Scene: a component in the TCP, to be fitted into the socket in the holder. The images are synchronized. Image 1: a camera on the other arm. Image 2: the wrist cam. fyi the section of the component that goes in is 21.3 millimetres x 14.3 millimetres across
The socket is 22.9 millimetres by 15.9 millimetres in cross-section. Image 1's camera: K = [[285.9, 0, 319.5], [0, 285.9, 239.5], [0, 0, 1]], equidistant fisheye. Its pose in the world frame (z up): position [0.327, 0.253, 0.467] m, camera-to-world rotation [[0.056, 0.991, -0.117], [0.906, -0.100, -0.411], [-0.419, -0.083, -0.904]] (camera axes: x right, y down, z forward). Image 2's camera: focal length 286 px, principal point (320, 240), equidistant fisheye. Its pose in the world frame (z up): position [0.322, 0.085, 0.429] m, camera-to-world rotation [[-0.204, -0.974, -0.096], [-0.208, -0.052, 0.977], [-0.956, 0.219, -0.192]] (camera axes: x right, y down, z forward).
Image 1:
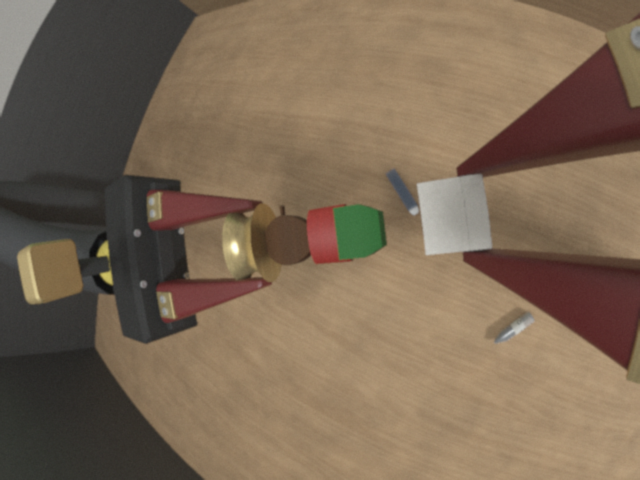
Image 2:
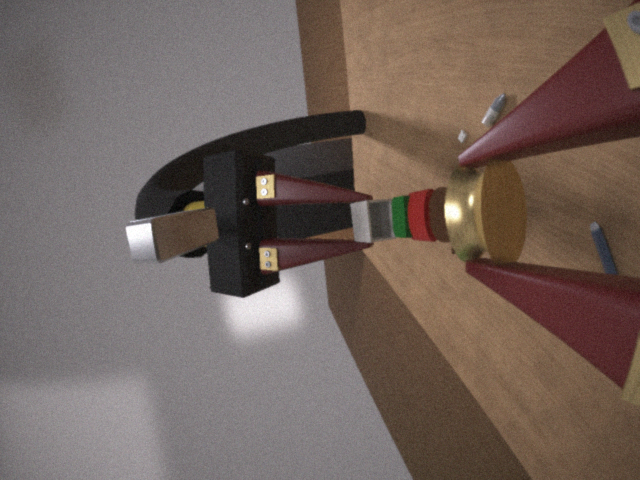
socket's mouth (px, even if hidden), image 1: (425, 220)
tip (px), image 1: (382, 228)
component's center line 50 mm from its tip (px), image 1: (280, 241)
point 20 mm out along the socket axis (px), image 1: (377, 226)
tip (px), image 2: (399, 217)
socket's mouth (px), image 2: (381, 220)
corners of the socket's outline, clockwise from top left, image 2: (368, 202), (390, 200), (394, 236), (372, 240)
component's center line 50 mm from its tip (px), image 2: (457, 213)
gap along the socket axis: 18 mm
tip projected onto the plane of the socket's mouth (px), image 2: (383, 218)
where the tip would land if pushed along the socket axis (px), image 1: (426, 222)
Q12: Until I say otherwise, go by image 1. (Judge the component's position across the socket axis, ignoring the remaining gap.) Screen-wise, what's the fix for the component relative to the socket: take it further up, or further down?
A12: Take it further up on the screen.
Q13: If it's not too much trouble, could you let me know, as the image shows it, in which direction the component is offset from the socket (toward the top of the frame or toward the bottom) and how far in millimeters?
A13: Toward the bottom of the frame, 1 mm
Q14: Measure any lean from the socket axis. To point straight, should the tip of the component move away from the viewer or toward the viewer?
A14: toward
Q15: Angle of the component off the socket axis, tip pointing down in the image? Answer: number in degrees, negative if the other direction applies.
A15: 0
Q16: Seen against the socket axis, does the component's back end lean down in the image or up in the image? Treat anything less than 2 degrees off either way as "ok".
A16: ok
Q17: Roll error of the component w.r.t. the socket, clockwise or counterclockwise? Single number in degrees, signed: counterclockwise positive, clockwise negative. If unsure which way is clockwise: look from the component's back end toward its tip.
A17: -3
